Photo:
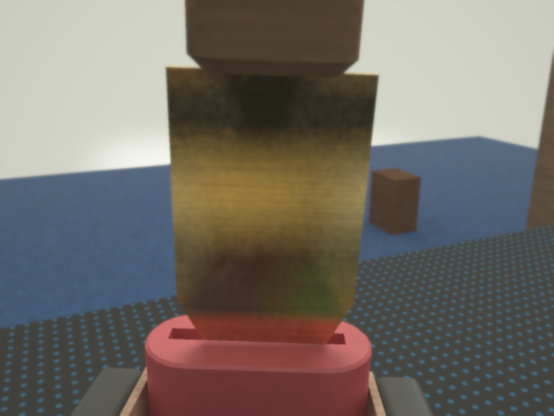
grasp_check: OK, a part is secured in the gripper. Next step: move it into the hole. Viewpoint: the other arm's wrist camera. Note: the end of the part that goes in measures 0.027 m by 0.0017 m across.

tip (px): (264, 340)
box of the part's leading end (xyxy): [202, 336, 325, 344]
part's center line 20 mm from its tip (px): (267, 226)
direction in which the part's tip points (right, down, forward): [-0.04, 0.92, 0.39]
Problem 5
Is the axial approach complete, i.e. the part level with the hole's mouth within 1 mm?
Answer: yes
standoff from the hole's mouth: 1 mm
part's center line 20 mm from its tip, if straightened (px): (266, 221)
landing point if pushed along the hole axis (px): (264, 343)
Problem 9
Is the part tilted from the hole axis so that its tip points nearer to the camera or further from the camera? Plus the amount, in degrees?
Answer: 5.3° further
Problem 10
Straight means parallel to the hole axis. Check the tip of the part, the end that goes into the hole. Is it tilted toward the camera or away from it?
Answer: Away from it
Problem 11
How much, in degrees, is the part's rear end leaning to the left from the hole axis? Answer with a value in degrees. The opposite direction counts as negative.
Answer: -0.7
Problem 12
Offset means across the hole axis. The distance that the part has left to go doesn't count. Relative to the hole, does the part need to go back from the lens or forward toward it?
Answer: Back from the lens, 2 mm.
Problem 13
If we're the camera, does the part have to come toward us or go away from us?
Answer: away from us
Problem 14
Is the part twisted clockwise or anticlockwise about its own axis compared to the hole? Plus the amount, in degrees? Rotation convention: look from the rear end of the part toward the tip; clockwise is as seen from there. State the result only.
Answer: 1.0° anticlockwise
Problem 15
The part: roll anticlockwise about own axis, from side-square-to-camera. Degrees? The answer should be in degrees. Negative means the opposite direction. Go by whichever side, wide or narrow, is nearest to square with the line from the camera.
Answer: -0.7
